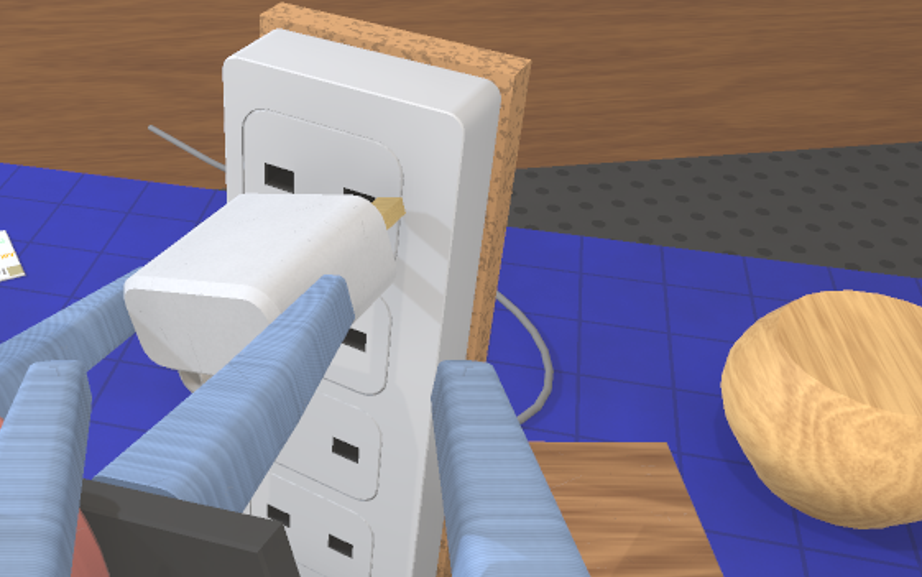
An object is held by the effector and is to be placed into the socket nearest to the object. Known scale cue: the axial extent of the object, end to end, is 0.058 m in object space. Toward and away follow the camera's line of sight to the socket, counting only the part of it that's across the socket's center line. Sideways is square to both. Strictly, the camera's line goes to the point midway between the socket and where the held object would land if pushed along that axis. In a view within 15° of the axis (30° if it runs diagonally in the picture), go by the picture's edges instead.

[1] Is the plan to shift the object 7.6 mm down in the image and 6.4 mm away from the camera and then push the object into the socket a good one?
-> Not yet. That move goes the wrong way. Tilt the object's rear end 3° towards the camera, pivoting on its tip. Turn it 18° clockwise, as seen from its rear end. Move the object 7.6 mm up in the image and 6.4 mm away from the camera. Then slide it straight in.
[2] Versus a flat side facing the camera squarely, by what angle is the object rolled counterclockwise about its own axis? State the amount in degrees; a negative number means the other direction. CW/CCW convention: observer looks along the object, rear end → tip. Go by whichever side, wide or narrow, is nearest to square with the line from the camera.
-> -33
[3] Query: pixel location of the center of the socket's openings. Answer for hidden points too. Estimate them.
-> [318, 190]
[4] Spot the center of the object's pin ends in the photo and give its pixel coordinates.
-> [353, 203]
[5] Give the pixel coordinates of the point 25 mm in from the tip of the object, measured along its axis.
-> [293, 255]
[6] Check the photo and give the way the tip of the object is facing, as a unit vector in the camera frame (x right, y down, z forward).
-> [0.58, -0.51, 0.64]
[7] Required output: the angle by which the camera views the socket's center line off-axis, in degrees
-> 42
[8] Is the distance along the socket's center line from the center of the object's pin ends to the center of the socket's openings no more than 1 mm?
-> yes
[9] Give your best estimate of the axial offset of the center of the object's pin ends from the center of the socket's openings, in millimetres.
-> 0.8
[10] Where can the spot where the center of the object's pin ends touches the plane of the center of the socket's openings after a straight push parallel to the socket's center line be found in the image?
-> [354, 201]
